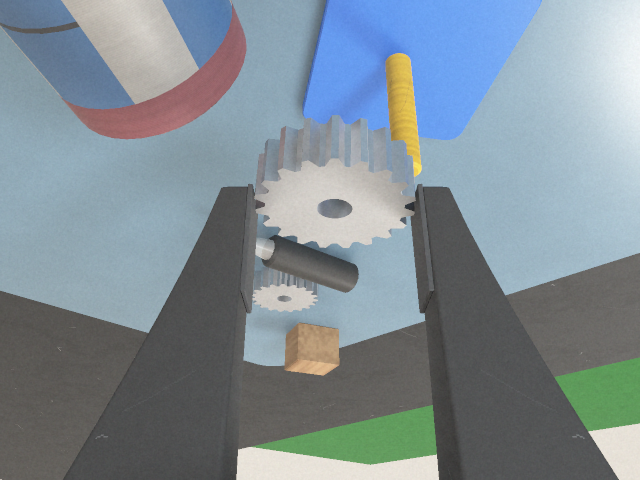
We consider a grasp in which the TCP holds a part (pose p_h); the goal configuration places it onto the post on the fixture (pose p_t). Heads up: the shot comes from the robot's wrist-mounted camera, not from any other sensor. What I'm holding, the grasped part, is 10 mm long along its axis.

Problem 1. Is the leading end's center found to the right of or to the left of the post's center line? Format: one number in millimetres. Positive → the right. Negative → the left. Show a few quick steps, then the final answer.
Leading end at (335, 168), post at (407, 172)
Gap along the axis ≈ 7.2 mm
Pushed straight on, it lands at (335, 142)
Its miss has a component of 70.4 px to the left
Scale that way ≈ 4.39 px/mm
Offset = 70.4 / 4.39 = 16.0 mm
So: -16.0
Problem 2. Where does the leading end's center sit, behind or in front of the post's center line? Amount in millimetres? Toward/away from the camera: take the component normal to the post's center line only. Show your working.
Leading end at (335, 168), post at (407, 172)
Gap along the axis ≈ 7.2 mm
Pushed straight on, it lands at (335, 142)
Its miss has a component of 34.4 px toward the viewer
Scale that way ≈ 2.73 px/mm
Offset = 34.4 / 2.73 = 12.6 mm
So: In front, 12.6 mm
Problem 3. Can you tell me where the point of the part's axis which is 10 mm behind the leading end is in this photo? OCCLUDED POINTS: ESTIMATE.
(334, 207)
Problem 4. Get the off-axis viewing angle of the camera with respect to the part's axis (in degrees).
53 deg
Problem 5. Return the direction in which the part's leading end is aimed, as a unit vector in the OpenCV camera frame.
[0.03, -0.86, 0.50]
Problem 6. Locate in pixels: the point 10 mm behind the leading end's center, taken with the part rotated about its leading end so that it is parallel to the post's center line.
(335, 207)
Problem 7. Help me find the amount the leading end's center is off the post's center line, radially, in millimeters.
20.4 mm
